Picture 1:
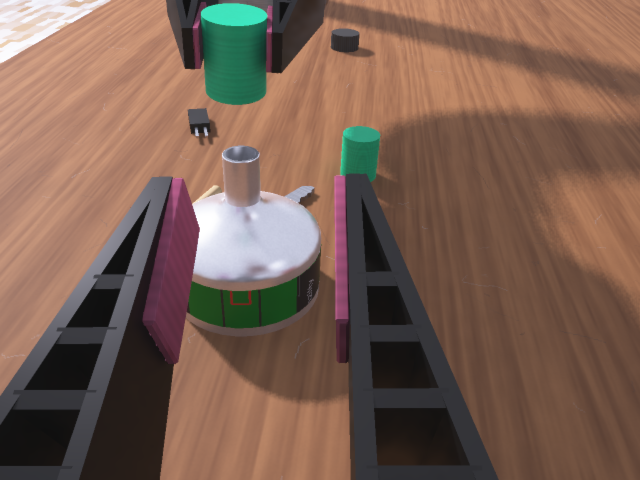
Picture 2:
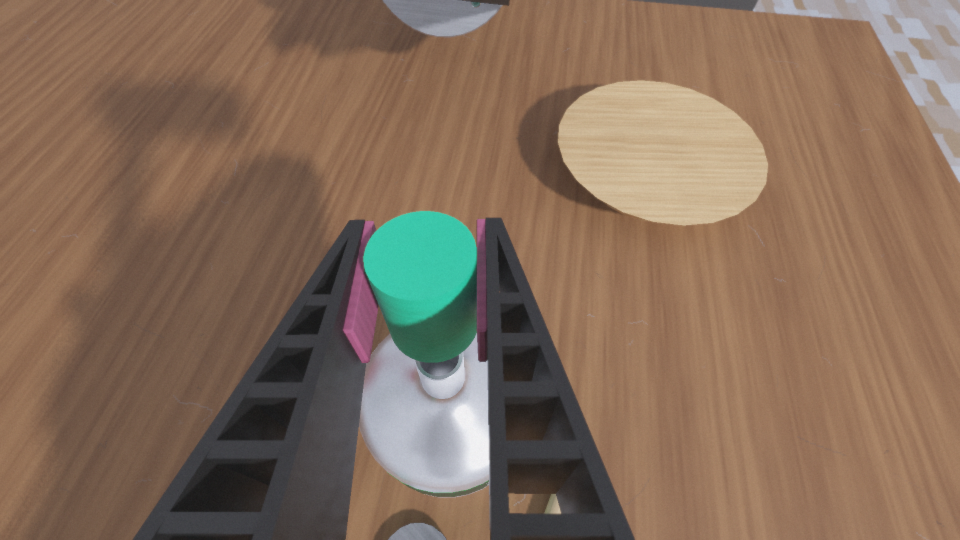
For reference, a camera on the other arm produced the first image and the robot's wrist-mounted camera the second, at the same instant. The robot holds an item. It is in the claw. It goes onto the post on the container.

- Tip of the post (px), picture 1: (240, 153)
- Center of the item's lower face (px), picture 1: (236, 91)
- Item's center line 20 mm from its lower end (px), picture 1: (234, 26)
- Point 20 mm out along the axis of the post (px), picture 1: (237, 95)
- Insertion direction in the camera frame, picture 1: [-0.04, 0.81, 0.58]
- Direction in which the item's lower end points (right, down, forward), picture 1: [-0.07, 0.76, 0.64]
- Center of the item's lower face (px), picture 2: (434, 321)
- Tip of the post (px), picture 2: (438, 356)
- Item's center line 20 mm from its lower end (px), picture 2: (422, 264)
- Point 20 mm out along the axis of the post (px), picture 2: (432, 323)
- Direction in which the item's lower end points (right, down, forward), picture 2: [0.03, 0.59, 0.81]
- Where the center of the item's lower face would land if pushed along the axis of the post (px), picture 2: (440, 357)
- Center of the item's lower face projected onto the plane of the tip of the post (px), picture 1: (239, 153)
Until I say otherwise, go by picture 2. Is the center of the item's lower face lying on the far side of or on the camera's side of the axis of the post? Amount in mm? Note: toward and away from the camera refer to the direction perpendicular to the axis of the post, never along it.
Camera's side, 0.3 mm
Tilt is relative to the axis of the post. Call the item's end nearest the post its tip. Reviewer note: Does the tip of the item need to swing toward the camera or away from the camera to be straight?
The tip needs to swing 5° away from the camera.
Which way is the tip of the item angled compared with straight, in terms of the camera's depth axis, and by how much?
Toward the camera, 5°
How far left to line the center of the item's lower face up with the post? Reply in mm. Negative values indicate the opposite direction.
0.4
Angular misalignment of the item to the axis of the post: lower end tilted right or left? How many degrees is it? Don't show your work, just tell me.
Right, 1 deg
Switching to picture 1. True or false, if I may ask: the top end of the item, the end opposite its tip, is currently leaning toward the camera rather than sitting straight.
True
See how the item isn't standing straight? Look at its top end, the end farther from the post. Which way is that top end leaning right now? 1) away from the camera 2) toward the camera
2
